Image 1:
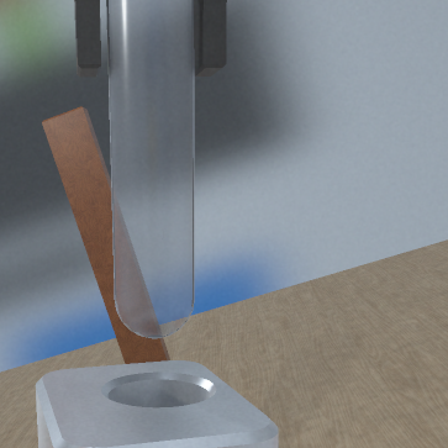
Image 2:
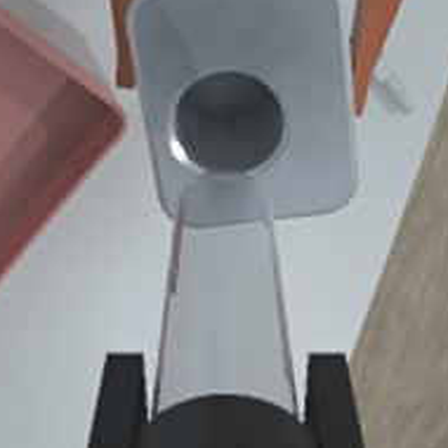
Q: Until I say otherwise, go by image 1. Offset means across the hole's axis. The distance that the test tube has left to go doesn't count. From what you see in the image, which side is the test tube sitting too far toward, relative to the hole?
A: The left
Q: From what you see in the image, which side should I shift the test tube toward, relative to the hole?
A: The right
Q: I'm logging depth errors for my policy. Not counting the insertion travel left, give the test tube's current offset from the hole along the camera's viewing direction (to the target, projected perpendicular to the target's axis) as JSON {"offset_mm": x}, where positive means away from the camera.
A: {"offset_mm": 13}
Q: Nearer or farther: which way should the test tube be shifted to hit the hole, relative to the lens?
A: Nearer
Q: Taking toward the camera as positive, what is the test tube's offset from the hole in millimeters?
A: -13 mm
